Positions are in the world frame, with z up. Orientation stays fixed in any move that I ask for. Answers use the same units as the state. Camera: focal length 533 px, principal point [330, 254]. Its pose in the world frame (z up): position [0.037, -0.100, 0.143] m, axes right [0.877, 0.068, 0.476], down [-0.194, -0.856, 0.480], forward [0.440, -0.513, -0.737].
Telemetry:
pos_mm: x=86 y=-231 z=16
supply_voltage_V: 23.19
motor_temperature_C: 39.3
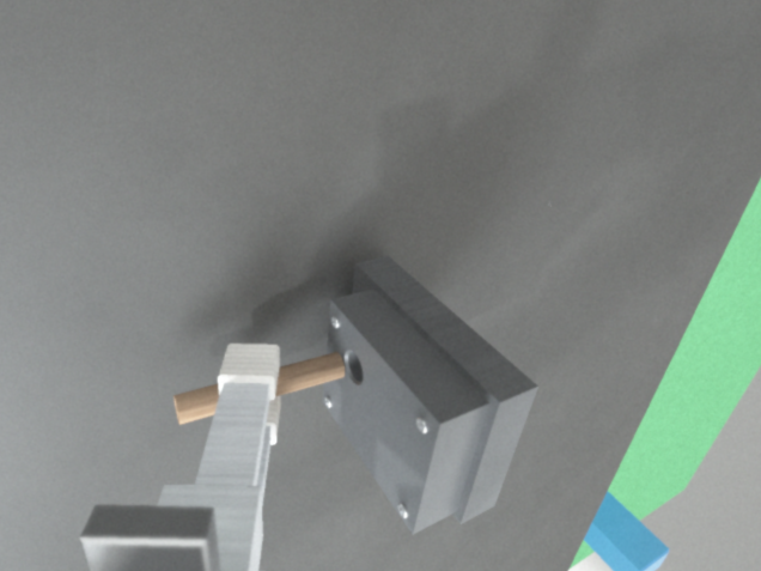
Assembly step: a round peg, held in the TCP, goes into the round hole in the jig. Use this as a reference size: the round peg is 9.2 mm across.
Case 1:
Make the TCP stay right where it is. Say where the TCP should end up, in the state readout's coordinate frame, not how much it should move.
x=86 y=-231 z=16
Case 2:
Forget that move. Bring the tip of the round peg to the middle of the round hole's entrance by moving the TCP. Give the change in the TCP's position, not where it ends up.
x=0 y=5 z=8
